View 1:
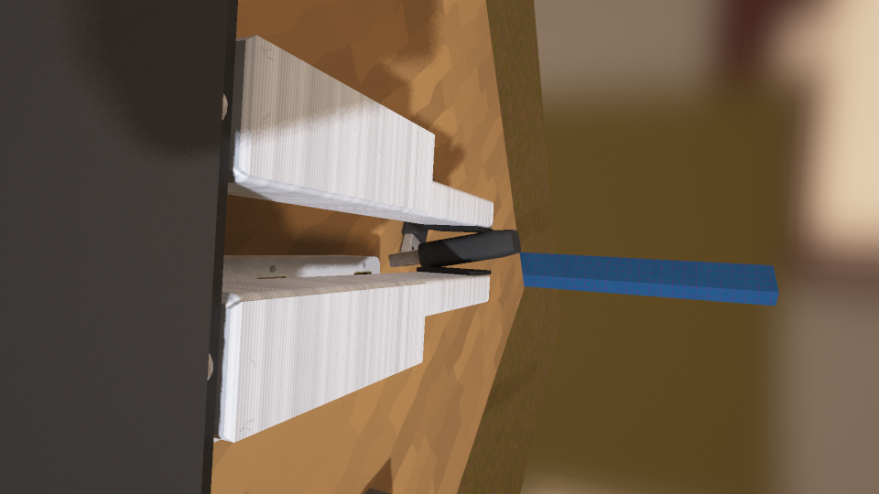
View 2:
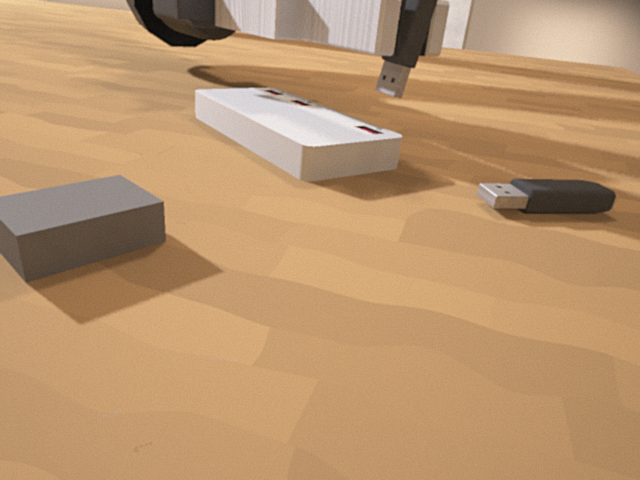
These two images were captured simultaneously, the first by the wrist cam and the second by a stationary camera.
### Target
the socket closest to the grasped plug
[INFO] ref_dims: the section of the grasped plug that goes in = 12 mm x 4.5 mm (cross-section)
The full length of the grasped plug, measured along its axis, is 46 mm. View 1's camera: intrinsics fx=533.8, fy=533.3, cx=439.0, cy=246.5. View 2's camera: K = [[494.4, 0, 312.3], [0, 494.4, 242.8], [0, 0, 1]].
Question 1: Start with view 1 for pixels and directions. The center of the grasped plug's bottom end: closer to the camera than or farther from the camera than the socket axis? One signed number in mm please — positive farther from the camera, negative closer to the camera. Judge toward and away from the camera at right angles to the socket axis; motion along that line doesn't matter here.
-1
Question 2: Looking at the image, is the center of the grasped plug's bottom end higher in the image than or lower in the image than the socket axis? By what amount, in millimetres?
8 mm higher
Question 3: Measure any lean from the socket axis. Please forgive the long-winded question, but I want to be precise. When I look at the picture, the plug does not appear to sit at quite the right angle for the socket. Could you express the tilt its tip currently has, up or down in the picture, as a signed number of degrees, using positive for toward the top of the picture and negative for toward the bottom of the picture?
-12°
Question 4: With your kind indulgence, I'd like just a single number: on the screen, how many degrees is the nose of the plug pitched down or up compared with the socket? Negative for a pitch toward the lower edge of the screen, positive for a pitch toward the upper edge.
-12°
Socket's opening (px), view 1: (362, 279)
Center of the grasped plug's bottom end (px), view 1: (396, 260)
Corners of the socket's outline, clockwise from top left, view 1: (354, 273), (371, 272), (370, 284), (353, 286)
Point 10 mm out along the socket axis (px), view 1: (386, 281)
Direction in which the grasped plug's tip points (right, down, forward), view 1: [-0.93, 0.16, 0.34]
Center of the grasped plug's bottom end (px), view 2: (387, 94)
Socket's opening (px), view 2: (368, 129)
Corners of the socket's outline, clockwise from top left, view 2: (354, 126), (363, 125), (383, 133), (374, 134)
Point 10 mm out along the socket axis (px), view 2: (372, 104)
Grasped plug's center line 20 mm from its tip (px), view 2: (404, 42)
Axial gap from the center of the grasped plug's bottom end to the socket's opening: 14 mm
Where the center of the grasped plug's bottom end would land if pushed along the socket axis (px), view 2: (382, 128)
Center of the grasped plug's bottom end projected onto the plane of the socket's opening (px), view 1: (363, 258)
